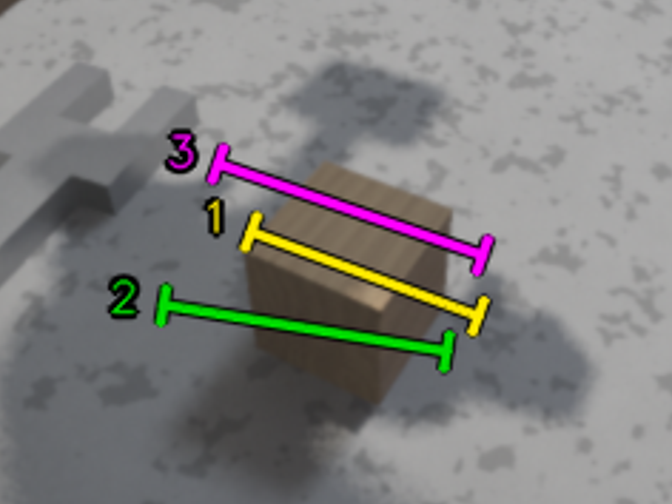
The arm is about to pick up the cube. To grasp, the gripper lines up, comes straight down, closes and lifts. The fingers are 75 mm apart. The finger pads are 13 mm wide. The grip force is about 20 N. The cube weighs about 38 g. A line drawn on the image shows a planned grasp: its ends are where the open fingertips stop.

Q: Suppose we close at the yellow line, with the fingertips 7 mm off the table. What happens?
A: It's held firmly, and lifts cleanly.
